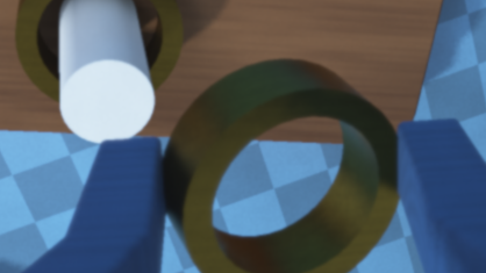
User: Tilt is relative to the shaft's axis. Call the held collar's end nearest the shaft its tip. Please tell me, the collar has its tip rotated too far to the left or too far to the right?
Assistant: Too far to the left.
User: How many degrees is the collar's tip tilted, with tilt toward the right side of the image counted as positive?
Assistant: -11°
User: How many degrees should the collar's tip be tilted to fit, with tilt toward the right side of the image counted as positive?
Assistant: 11°
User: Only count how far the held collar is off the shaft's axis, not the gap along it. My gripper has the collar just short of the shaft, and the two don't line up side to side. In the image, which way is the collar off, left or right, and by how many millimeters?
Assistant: Right, 22.1 mm
